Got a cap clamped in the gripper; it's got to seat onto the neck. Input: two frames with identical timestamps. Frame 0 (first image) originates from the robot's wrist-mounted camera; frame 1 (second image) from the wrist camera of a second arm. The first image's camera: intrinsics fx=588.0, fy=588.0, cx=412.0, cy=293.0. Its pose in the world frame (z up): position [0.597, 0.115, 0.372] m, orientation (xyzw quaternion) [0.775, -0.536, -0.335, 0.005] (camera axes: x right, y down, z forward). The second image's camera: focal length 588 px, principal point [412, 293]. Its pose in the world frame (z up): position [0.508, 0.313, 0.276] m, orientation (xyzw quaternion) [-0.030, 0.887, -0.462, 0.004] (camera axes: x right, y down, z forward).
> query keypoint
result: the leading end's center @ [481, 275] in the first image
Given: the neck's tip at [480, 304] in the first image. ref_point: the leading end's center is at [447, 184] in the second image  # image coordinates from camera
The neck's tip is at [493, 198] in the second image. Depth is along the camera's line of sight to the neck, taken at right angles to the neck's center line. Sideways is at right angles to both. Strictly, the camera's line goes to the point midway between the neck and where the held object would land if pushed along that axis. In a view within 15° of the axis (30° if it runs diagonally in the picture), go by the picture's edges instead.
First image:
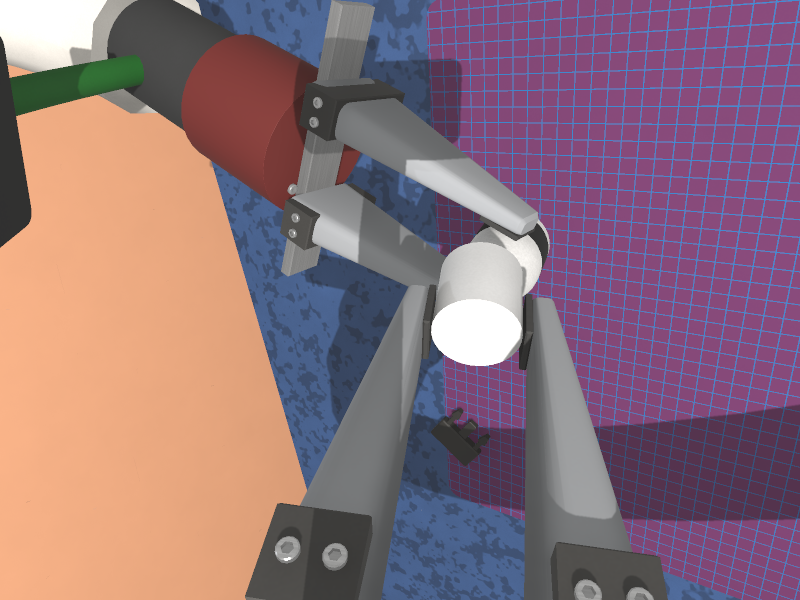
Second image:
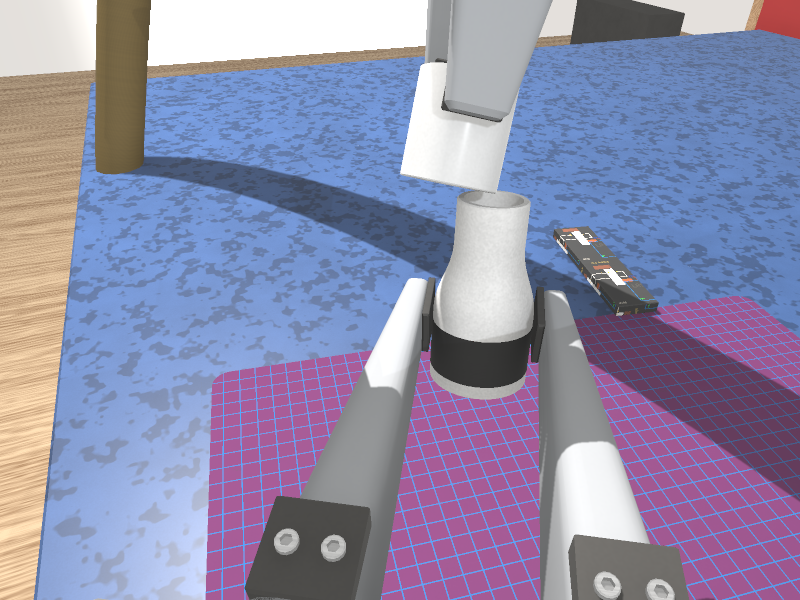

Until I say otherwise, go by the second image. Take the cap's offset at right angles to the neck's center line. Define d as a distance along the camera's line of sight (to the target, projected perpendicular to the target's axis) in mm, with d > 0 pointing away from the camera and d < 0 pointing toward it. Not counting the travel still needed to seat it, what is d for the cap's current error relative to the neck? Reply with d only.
-2.8
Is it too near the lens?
Yes
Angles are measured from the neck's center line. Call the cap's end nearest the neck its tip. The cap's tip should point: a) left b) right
b
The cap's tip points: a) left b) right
a
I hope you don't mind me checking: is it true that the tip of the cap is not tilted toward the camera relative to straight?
No
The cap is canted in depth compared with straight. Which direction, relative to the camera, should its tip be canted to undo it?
Away from the camera
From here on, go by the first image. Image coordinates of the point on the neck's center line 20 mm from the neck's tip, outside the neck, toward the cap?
[463, 333]
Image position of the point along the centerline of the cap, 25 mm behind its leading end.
[477, 327]
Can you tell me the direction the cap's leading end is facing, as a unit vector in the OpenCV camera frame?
[0.14, -0.63, 0.76]
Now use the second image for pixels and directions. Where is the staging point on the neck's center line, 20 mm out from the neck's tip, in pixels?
[501, 123]
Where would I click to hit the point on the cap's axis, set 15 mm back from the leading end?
[459, 127]
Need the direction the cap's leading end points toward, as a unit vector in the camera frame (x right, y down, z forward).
[-0.19, 0.97, 0.18]
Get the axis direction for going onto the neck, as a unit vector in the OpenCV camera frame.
[-0.04, 0.91, 0.41]
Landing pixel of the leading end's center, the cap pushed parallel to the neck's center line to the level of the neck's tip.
[447, 198]
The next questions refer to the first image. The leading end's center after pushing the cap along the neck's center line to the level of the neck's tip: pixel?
[484, 270]
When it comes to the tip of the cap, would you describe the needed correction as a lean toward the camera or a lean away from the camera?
Away
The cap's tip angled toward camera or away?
toward
